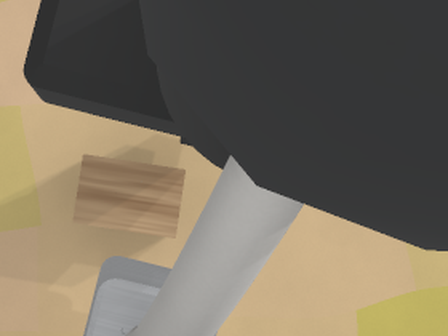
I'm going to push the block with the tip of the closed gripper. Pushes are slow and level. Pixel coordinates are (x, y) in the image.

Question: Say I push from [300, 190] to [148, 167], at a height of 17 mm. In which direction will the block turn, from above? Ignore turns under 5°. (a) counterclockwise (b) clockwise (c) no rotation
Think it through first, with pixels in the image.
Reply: In the image, it goes mostly left.
The center of mass is at [128, 196].
The push's line passes above the center of mass.
Pushing left, above the center of mass, turns it counterclockwise.
Answer: a
